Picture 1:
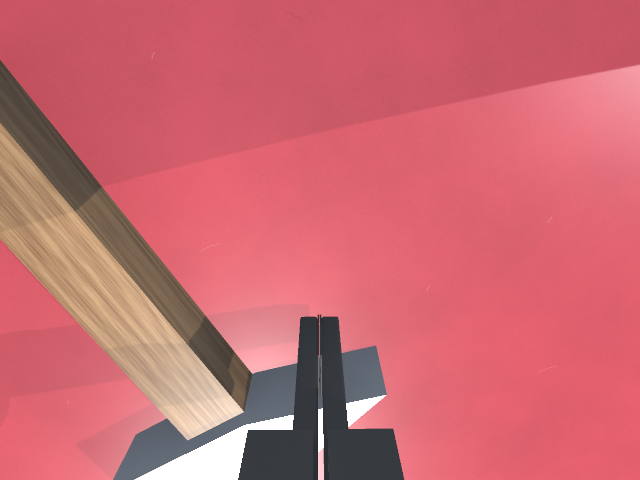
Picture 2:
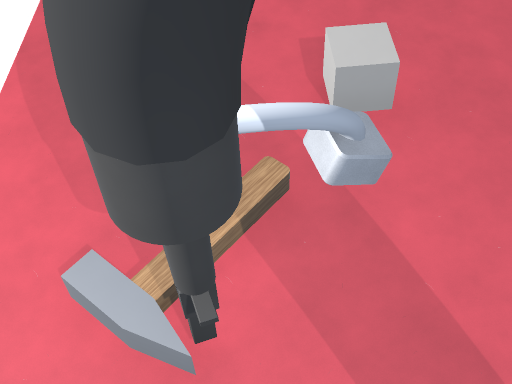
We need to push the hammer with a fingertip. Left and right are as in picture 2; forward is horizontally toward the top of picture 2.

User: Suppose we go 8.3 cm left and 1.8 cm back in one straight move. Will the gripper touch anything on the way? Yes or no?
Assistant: Yes
